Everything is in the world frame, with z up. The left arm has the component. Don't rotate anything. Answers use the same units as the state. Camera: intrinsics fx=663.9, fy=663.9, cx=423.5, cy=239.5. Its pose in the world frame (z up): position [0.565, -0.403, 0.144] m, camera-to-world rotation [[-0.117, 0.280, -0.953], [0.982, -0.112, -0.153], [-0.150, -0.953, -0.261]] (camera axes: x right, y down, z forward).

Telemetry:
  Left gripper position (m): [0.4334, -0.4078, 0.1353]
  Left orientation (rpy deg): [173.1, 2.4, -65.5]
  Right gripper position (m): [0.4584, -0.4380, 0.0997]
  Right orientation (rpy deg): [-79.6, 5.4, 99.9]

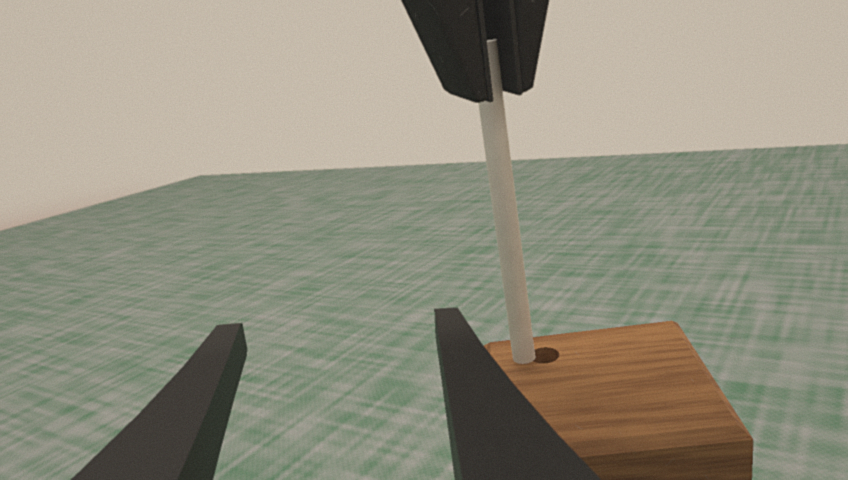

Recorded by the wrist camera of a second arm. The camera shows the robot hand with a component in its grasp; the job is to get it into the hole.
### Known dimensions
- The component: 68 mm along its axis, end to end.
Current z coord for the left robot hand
0.1353
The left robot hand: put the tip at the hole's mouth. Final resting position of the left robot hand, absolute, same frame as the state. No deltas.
[0.4314, -0.4033, 0.1345]
